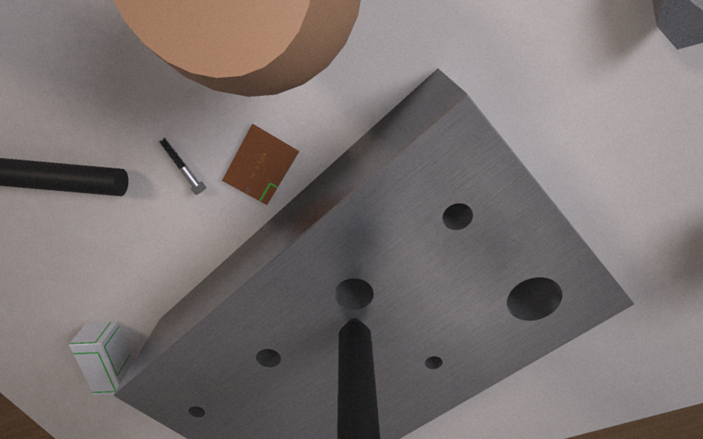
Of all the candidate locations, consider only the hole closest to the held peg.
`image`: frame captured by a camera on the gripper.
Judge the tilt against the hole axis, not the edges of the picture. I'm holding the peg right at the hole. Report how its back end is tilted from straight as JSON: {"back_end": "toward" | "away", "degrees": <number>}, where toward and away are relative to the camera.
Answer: {"back_end": "toward", "degrees": 2}
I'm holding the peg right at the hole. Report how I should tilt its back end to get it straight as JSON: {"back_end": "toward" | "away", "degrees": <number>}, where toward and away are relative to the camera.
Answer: {"back_end": "away", "degrees": 2}
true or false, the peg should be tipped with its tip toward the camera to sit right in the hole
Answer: true
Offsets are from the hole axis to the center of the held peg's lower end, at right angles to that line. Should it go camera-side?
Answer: Yes.
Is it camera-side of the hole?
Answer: No.
